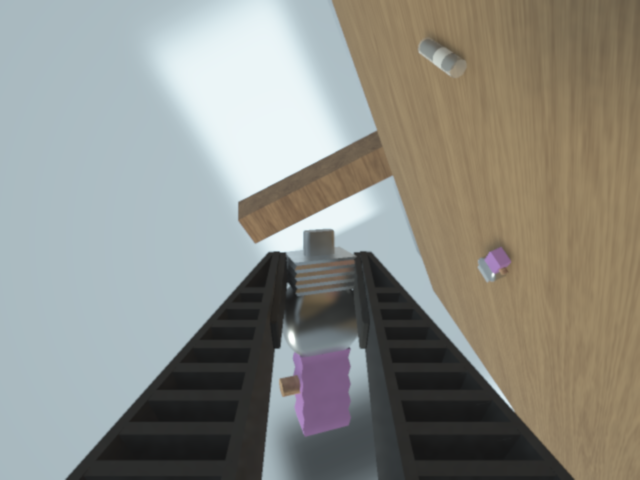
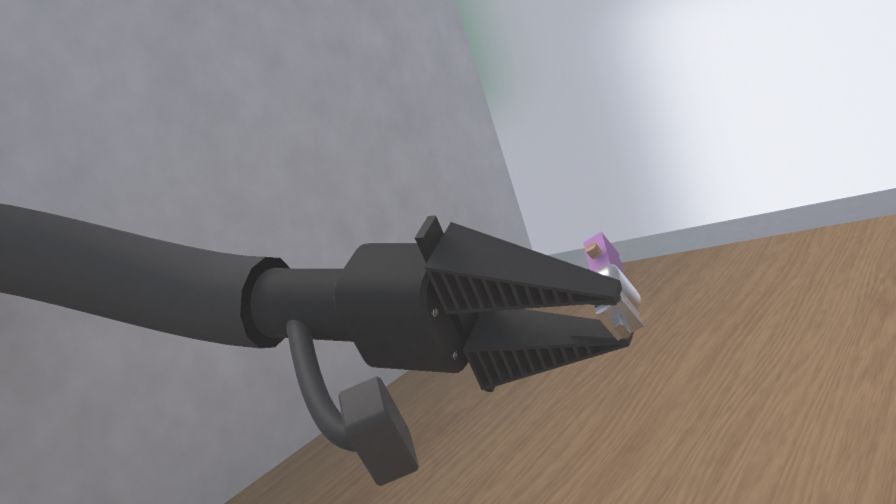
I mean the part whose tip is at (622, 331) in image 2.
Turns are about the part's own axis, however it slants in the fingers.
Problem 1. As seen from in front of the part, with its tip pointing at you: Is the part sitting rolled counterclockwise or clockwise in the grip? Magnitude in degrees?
counterclockwise, 18°
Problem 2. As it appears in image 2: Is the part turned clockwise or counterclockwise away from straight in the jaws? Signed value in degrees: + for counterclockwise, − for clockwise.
18
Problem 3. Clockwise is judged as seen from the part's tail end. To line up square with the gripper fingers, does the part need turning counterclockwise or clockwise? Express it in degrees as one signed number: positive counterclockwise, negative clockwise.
18
